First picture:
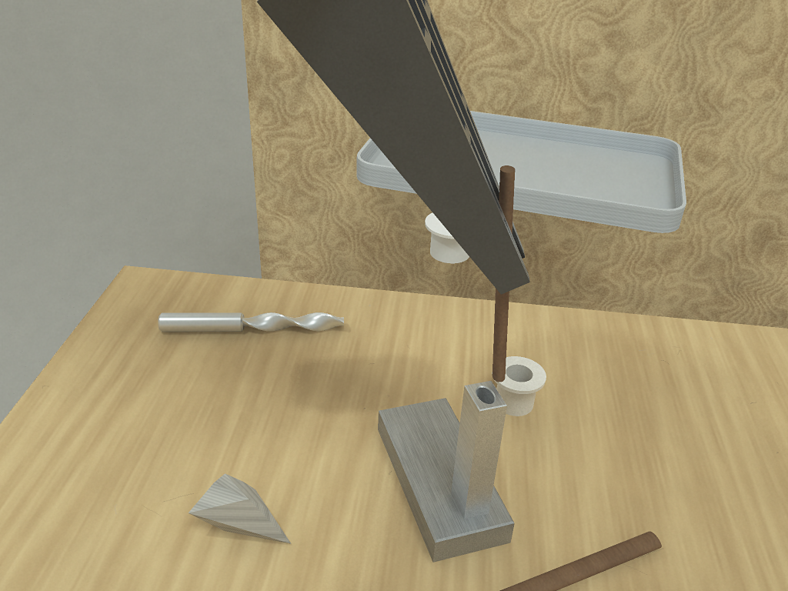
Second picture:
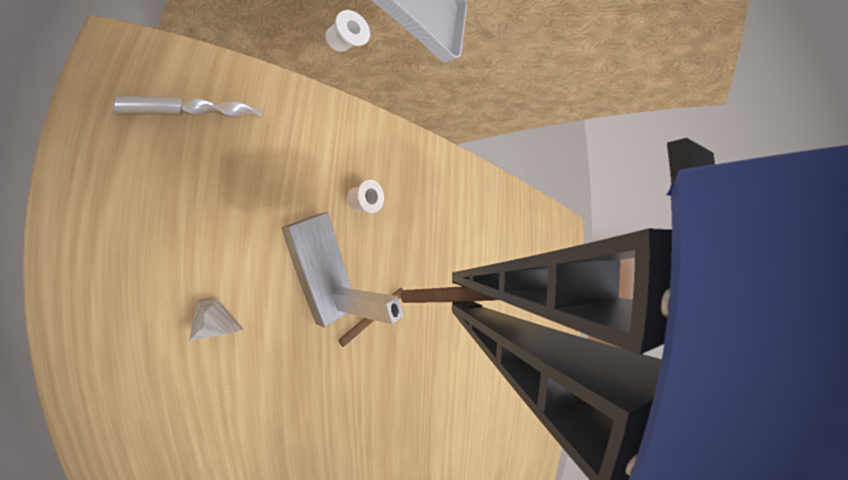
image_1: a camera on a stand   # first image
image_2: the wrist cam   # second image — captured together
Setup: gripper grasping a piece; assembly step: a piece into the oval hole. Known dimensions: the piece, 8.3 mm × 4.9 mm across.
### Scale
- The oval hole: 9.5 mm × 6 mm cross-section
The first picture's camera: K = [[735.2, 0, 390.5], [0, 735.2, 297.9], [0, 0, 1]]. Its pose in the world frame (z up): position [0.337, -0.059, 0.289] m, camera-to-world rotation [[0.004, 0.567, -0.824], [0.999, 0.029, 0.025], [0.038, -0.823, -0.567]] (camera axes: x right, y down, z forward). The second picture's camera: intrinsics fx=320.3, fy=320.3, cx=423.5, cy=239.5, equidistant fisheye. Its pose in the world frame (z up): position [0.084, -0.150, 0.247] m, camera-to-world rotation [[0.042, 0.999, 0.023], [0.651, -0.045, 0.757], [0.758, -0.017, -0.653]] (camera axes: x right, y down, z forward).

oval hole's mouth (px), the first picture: (485, 394)
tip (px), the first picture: (498, 376)
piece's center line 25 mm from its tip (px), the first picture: (501, 318)
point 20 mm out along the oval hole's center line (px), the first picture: (491, 352)
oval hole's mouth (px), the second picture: (395, 310)
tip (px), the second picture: (403, 296)
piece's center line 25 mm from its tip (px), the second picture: (432, 295)
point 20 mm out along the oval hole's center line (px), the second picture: (419, 314)
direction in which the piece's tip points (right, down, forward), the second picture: [-0.70, 0.15, 0.70]
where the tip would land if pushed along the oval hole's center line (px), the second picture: (400, 296)
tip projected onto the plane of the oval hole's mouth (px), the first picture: (498, 380)
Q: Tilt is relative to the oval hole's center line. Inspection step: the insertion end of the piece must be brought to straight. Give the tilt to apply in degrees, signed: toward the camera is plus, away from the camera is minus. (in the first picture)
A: -7°
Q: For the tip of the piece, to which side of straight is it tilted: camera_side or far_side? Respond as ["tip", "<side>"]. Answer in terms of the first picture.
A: ["tip", "camera_side"]
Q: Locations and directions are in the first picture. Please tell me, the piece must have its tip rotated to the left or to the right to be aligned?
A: To the left.
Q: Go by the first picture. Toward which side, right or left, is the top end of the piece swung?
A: left
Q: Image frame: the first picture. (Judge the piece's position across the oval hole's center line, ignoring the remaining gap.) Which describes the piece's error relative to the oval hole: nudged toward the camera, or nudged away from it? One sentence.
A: It's nudged away from the camera.
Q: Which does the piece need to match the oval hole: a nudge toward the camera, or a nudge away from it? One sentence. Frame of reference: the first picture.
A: It needs a nudge toward the camera.
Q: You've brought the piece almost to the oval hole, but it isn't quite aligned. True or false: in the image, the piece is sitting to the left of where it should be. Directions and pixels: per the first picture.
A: False
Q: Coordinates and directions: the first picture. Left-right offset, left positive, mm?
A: -3.8 mm
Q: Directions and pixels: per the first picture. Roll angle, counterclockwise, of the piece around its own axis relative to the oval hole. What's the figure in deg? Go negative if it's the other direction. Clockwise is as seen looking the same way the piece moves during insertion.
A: -20
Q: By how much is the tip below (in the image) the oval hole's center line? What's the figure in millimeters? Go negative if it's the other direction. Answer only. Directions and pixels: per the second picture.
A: -9.4
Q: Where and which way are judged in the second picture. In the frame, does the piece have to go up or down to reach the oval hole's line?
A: It has to go down in the frame.
